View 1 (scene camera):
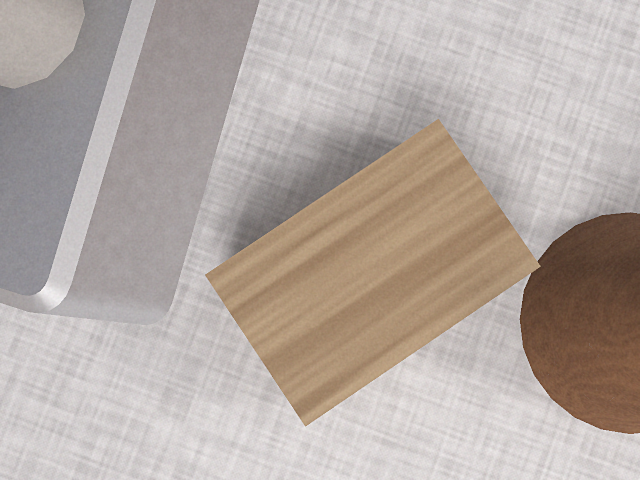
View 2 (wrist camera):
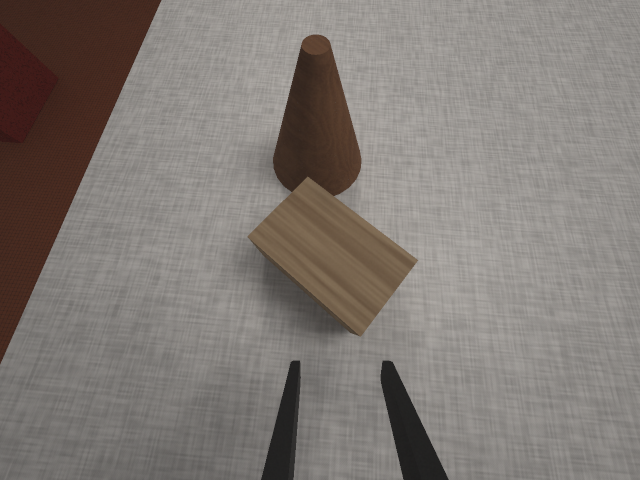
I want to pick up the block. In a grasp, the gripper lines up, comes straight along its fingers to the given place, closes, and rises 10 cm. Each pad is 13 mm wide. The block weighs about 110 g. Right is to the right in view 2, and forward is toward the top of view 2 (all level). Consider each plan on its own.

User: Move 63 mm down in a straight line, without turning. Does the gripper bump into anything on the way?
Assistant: Yes

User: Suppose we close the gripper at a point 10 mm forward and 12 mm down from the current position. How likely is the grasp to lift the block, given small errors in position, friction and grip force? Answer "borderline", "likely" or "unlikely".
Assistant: unlikely

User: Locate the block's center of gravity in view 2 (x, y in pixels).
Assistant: (329, 257)

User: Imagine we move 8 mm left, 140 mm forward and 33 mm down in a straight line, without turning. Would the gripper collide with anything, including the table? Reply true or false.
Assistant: true
